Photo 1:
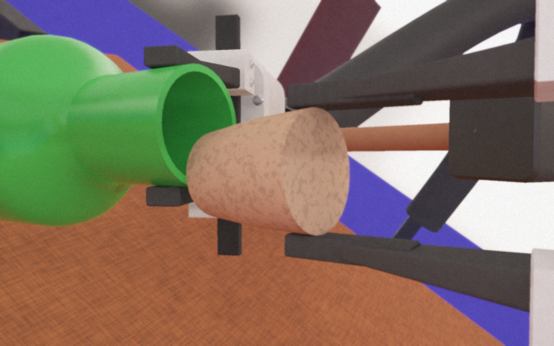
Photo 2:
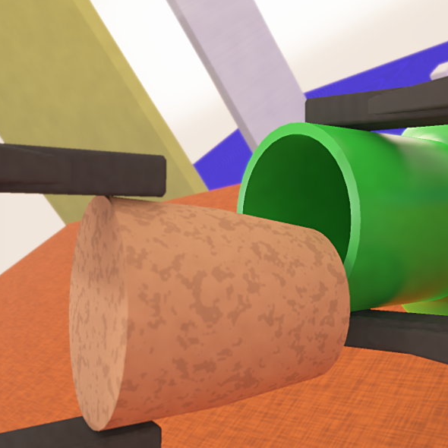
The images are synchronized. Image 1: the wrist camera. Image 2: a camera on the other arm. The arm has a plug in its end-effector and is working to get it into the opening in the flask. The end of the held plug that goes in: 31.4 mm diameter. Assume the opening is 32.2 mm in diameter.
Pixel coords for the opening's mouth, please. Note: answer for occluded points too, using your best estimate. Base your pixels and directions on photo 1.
(200, 126)
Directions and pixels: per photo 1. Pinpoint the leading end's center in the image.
(218, 174)
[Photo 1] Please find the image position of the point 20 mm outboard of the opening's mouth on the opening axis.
(257, 123)
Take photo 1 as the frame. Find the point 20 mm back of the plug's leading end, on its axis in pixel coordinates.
(269, 172)
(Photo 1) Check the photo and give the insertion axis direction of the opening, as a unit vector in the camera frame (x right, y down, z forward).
[-0.87, -0.02, 0.50]
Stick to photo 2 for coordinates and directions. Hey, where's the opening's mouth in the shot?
(290, 220)
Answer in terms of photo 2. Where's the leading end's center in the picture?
(304, 301)
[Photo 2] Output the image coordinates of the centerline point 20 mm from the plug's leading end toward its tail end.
(199, 305)
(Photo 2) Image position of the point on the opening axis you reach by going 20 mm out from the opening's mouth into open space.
(196, 220)
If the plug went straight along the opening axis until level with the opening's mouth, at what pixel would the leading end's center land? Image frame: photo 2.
(311, 301)
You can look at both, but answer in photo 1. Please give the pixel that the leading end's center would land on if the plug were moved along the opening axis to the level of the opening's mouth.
(214, 174)
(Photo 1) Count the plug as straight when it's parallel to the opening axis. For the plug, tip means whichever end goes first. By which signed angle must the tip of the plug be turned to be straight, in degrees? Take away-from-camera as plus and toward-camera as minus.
-7°
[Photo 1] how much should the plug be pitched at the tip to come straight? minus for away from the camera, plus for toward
+7°
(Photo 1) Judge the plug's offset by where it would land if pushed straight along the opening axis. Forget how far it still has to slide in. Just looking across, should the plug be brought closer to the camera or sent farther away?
closer
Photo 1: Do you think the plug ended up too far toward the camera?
No
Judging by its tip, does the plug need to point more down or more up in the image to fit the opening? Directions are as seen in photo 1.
up
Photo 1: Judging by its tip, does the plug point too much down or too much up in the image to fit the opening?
down
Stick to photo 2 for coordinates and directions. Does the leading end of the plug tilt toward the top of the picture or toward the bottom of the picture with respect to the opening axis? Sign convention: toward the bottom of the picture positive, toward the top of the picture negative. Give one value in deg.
+3
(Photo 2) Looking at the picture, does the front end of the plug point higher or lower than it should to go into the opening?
lower
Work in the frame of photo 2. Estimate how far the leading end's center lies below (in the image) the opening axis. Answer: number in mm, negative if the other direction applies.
+15.0
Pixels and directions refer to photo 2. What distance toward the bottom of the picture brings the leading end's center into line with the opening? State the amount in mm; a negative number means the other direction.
-15.0
